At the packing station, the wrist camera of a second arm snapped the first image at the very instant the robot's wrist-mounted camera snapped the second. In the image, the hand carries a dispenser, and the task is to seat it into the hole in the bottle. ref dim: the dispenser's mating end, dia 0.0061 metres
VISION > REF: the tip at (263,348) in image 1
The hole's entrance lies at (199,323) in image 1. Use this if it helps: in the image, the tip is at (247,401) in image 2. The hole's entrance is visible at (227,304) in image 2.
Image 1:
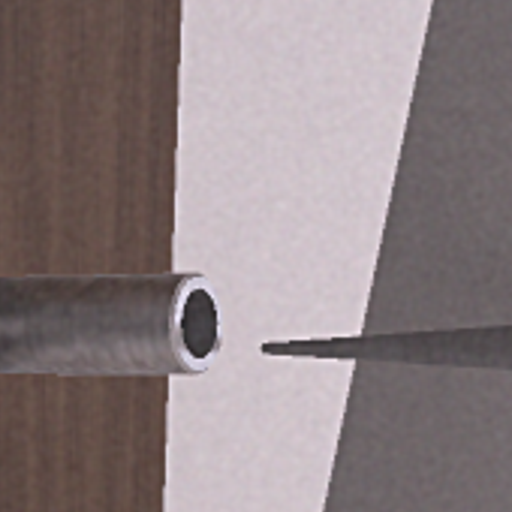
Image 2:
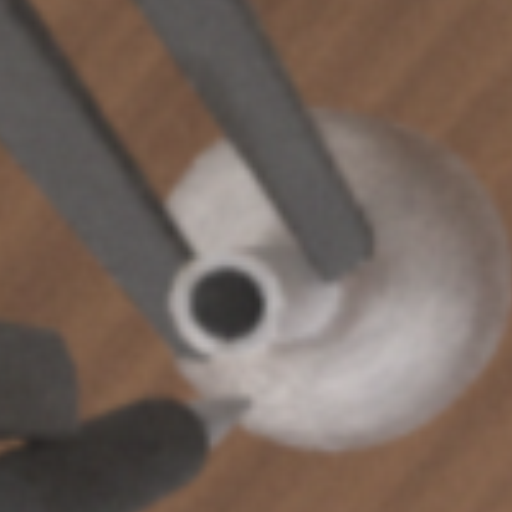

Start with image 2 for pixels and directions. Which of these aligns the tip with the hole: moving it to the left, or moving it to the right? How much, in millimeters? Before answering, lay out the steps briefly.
Tip at (247,401), hole at (227,304)
Gap along the axis ≈ 2.5 mm
Pushed straight in, it lands at (252,399)
Its miss has a component of 21.3 px to the right
Scale that way ≈ 10.7 px/mm
Offset = 21.3 / 10.7 = 2.0 mm
Answer: Left, 2.0 mm
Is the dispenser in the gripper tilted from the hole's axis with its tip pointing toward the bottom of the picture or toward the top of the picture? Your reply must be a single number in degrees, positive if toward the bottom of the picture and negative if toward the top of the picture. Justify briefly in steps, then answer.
Tip at (247,401)
50 mm back along its center line: (134,456)
If it were straight, that would be at (134,456)
The difference has a component of 0.0 px toward the bottom of the picture
At about 13.27 px/mm, that's 0.0 / 13.27 = 0.0 mm
Its rear end leans asin(0.0 / 50) = 0° that way
Answer: 0
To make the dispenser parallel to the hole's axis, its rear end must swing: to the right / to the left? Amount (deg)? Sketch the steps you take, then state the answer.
Tip at (247,401)
50 mm back along its center line: (134,456)
If it were straight, that would be at (134,456)
The difference has a component of 0.0 px to the right
At about 13.8 px/mm, that's 0.0 / 13.8 = 0.0 mm
Its rear end leans asin(0.0 / 50) = 0° that way
Answer: 0°
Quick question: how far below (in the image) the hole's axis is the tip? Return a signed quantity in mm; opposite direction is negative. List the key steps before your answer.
Tip at (247,401), hole at (227,304)
Gap along the axis ≈ 2.5 mm
Pushed straight in, it lands at (252,399)
Its miss has a component of 95.5 px toward the bottom of the picture
Scale that way ≈ 10.39 px/mm
Offset = 95.5 / 10.39 = 9.2 mm
Answer: +9.2
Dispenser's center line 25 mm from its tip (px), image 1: (483,347)
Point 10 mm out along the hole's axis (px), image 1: (288,322)
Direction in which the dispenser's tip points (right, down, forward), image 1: [-0.95, 0.01, 0.30]
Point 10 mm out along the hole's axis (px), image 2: (207,308)
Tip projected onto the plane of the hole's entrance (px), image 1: (242,348)
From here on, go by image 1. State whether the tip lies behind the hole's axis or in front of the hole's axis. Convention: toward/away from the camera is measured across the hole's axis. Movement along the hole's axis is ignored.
Behind
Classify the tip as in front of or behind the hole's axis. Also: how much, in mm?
Behind, 9.0 mm
